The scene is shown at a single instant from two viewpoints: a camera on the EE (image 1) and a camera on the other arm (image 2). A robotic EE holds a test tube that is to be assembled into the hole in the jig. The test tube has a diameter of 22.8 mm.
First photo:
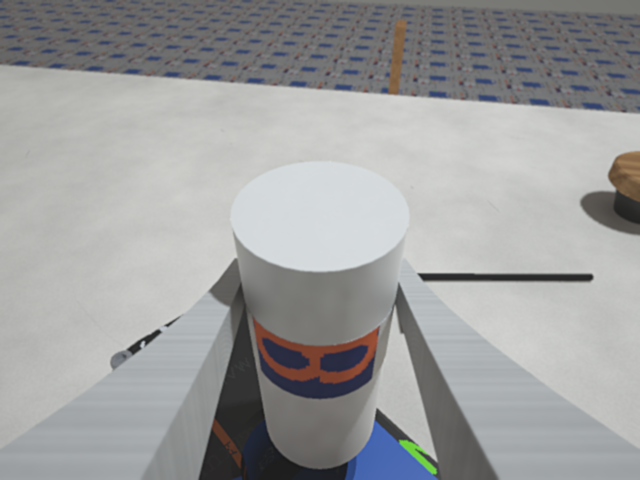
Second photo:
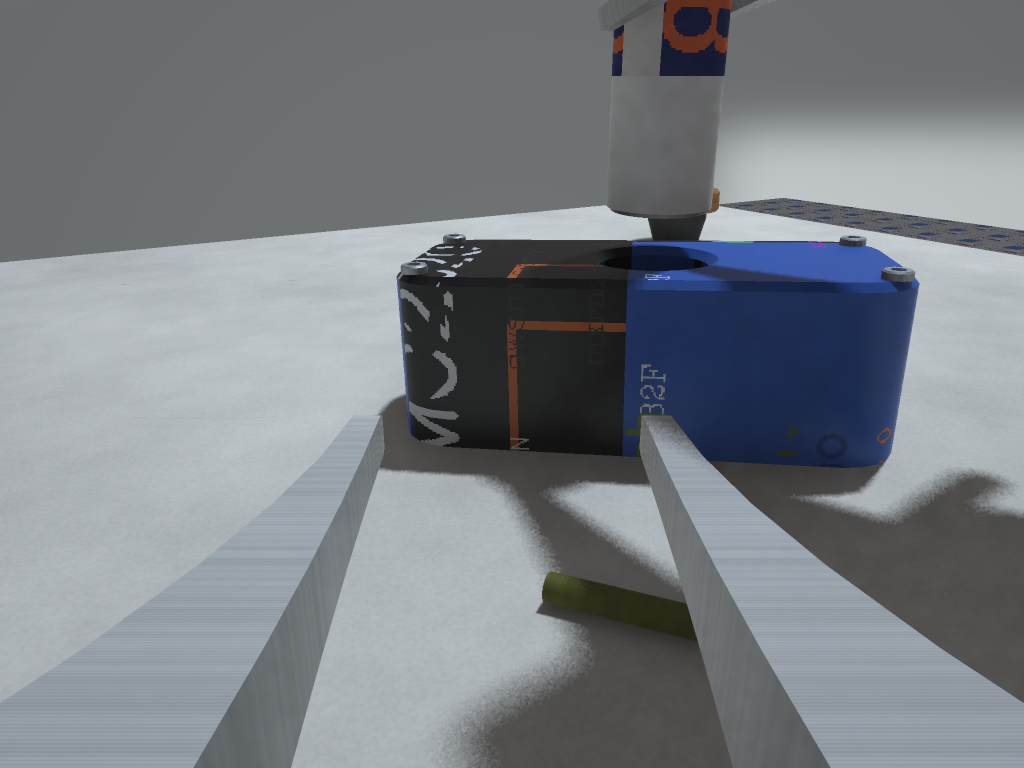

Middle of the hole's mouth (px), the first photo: (294, 454)
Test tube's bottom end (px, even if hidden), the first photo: (320, 414)
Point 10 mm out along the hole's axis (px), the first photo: (292, 432)
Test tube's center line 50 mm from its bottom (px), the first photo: (320, 237)
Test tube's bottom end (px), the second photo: (657, 210)
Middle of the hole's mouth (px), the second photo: (653, 257)
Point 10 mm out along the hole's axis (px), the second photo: (655, 210)
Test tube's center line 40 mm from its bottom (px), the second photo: (672, 8)
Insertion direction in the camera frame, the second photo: [0.03, 0.94, 0.35]
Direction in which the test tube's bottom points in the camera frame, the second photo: [0.00, 0.92, 0.38]
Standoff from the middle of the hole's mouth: 9.0 mm
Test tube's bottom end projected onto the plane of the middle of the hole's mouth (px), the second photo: (656, 251)
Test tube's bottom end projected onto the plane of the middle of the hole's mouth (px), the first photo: (319, 434)
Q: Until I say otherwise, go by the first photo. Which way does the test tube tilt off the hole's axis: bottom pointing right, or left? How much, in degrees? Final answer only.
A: 0°
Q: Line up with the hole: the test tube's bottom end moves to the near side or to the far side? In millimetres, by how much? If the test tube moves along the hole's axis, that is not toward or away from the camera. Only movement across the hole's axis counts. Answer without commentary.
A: Near side, 4.1 mm
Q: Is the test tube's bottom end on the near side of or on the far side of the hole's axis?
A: Far side
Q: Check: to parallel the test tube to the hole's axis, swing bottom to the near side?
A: Yes
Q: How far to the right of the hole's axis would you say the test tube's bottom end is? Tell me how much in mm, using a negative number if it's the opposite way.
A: 5.9
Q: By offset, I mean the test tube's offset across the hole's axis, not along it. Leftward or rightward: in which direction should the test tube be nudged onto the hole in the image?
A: Leftward
